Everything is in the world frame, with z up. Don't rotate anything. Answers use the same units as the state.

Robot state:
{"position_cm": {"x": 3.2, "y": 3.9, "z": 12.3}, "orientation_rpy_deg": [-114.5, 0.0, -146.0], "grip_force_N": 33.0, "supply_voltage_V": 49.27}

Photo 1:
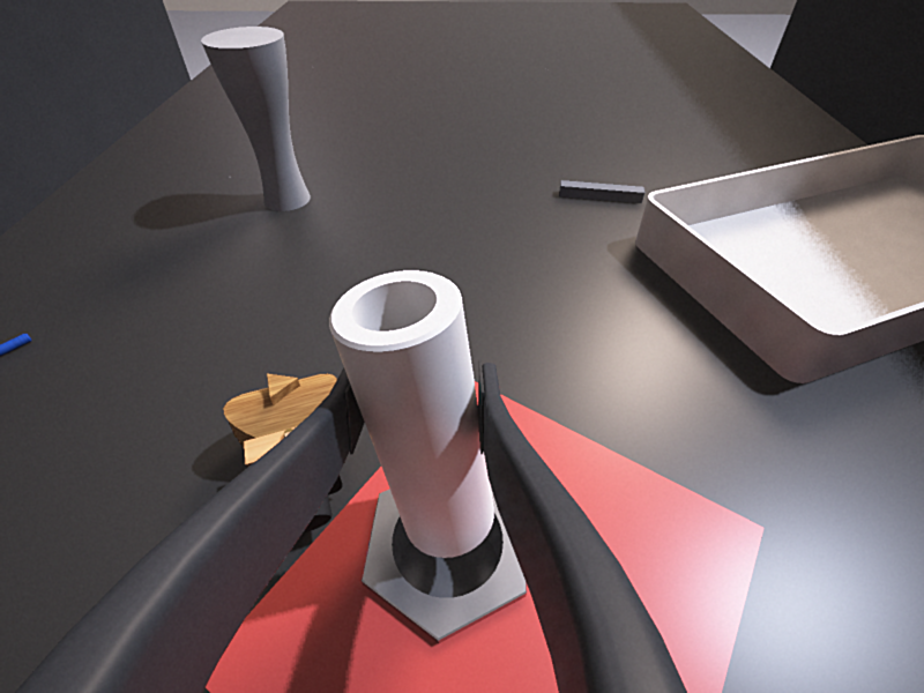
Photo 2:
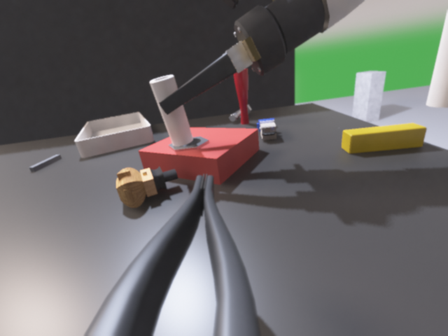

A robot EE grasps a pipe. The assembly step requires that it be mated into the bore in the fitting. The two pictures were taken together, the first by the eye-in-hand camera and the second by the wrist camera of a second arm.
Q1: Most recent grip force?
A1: 33.0 N
